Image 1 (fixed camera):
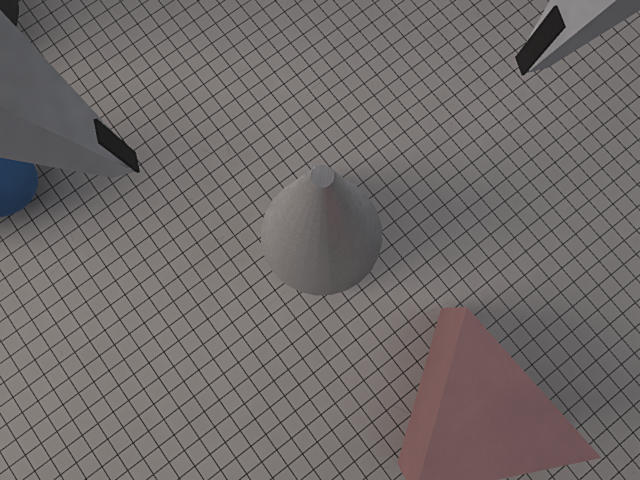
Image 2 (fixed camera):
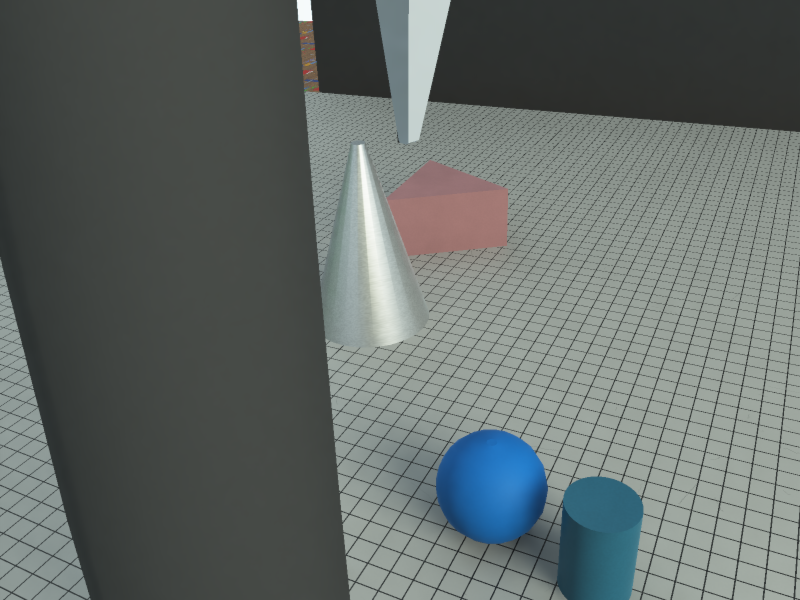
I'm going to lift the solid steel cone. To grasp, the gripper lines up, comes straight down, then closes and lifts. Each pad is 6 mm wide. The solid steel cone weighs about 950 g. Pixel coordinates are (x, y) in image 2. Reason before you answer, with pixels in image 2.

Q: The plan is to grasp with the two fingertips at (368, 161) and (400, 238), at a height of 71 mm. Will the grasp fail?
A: Way in: clear.
The fingers overlap it by 15 mm from their tips.
They meet a corner or a slope.
That's too steep for friction to hold.
Answer: Yes.
